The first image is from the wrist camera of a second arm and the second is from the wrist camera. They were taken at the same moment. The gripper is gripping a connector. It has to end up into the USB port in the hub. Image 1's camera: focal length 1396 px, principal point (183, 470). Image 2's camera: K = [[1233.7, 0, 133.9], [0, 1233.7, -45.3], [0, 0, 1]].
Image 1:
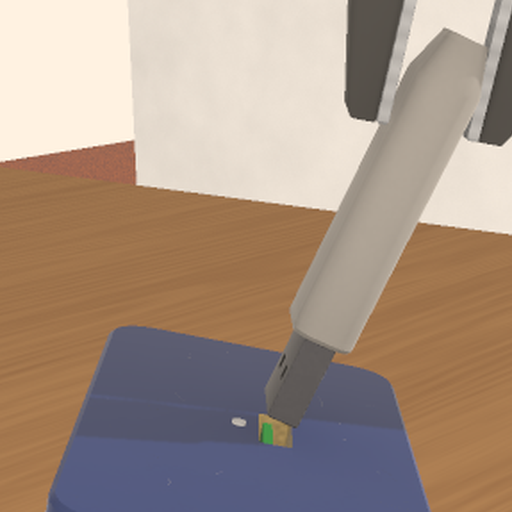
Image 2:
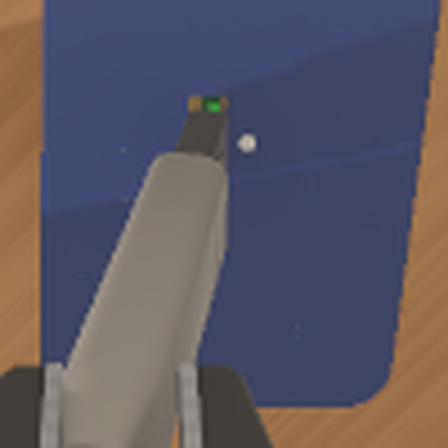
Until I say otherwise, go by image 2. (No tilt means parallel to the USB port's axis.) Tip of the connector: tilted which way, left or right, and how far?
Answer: 14° to the right
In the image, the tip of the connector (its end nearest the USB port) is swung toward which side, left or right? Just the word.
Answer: right
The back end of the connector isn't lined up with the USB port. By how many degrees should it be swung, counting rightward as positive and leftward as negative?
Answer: +14°
